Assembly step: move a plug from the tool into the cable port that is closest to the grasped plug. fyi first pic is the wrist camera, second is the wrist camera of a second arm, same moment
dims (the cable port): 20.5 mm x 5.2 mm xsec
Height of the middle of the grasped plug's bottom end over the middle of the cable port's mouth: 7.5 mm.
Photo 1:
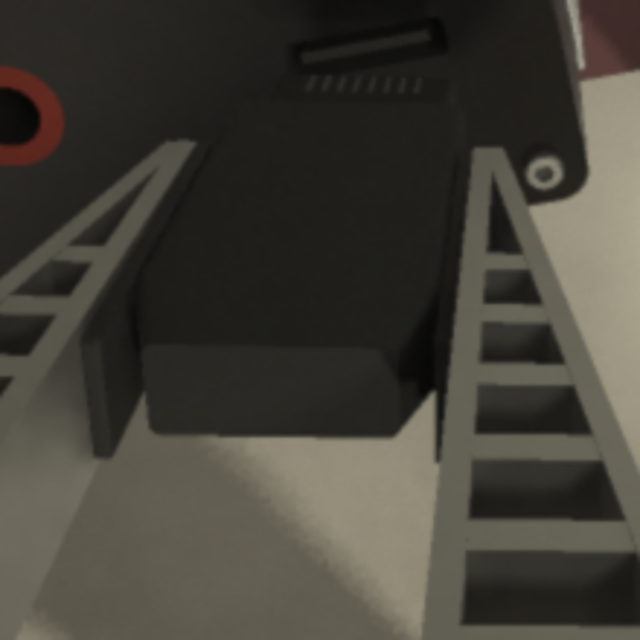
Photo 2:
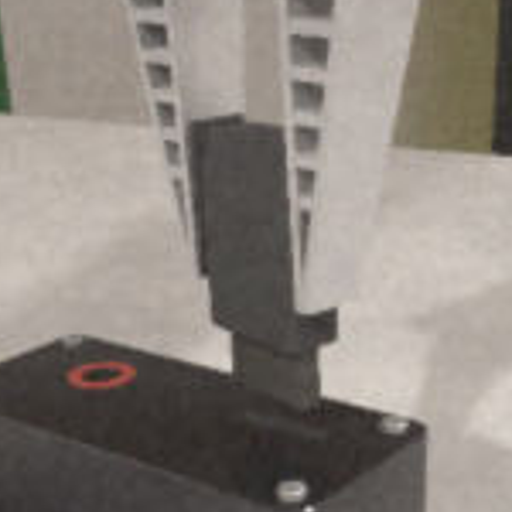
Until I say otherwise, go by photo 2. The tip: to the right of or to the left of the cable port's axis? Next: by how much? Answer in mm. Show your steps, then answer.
Tip at (275, 391), cable port at (278, 424)
Gap along the axis ≈ 7.5 mm
Pushed straight in, it lands at (276, 430)
Its miss has a component of 2.4 px to the left
Scale that way ≈ 5.54 px/mm
Offset = 2.4 / 5.54 = 0.4 mm
Answer: left, 0.4 mm
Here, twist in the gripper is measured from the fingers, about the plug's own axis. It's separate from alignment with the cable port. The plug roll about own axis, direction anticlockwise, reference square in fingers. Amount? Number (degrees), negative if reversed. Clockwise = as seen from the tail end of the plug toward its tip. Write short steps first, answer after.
Across its tip, its midline runs from (265, 395) to (285, 388)
Square in the fingers, that would run from (265, 395) to (285, 388)
So it's rolled about 0°
Answer: 0
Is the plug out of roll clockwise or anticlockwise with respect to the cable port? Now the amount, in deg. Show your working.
Across its tip, its midline runs from (265, 395) to (285, 388)
Matched to the cable port, that would run from (267, 396) to (283, 387)
So it's rolled about 13° clockwise
Answer: clockwise, 13°
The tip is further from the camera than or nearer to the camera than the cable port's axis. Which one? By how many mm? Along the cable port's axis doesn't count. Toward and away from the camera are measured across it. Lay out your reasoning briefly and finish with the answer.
Photo 2: tip at (275, 391), cable port at (278, 424)
Photo 1: tip at (368, 93), cable port at (364, 49)
Let g be the gap along the axis, d the offset away from photo 2's camera, and s the offset to the right in photo 2
s ≈ -0.4 mm
In photo 2 it looks 5.8 mm out along the axis: 0.91 g + 0.41 d = 5.8
In photo 1 it looks 2.1 mm across the axis (right is positive): -0.94 d + 0.34 s = 2.1
Solving: g = 7.4 mm, d = -2.4 mm
Answer: nearer, 2.4 mm
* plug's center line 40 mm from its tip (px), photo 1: (288, 341)
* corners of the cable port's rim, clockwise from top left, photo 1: (276, 46), (441, 15), (451, 53), (288, 83)
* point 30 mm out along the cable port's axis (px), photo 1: (313, 191)
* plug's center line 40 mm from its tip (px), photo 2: (266, 163)
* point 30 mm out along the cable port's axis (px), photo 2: (273, 264)
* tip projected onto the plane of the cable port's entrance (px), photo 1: (377, 63)
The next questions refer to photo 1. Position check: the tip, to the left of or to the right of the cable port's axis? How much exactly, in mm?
right, 2.1 mm
